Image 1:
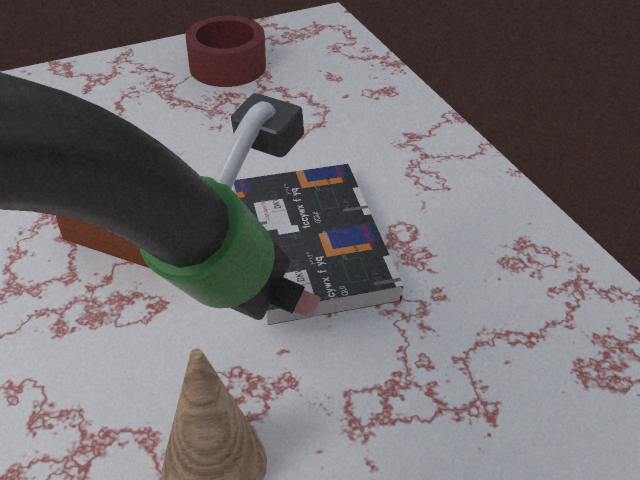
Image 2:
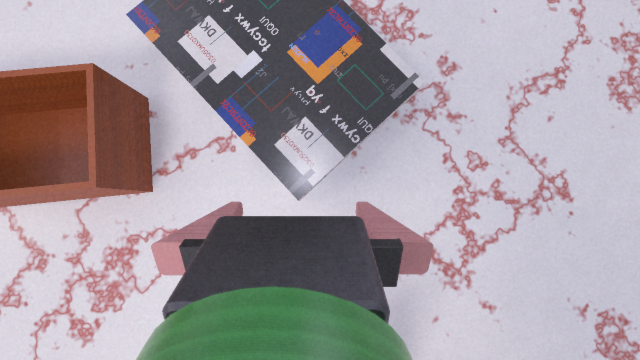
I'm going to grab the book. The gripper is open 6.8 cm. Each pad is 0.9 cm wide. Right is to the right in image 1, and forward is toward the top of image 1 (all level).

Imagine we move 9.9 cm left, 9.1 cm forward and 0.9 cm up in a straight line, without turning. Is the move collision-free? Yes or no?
No
